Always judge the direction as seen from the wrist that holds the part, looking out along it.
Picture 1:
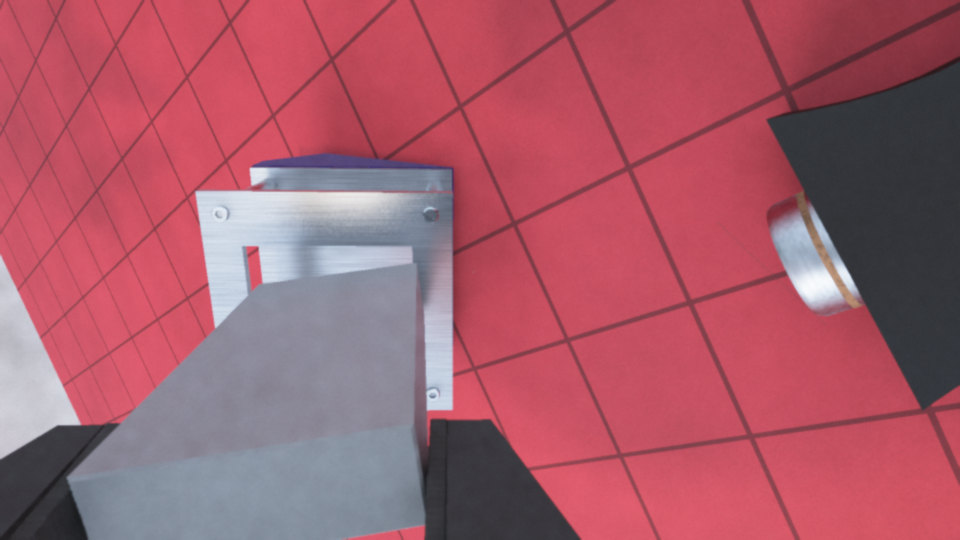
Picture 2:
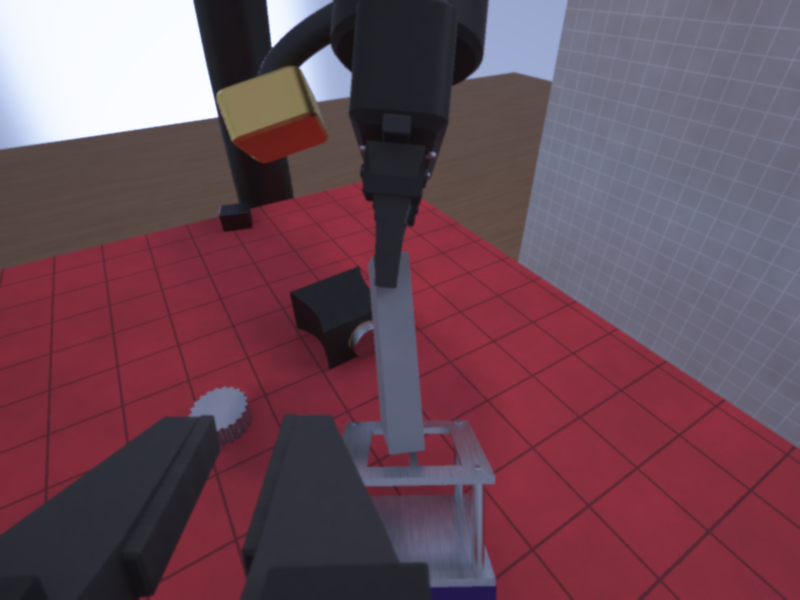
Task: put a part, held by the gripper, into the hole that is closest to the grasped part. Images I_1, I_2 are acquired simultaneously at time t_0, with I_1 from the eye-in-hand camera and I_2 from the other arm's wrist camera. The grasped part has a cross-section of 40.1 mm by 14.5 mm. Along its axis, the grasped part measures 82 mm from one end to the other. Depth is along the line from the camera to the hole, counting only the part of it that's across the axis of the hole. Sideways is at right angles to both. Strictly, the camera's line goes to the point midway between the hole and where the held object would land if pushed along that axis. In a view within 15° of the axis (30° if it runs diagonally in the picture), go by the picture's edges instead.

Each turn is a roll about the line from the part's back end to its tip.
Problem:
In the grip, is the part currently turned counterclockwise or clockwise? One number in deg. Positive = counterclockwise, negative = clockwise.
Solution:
7
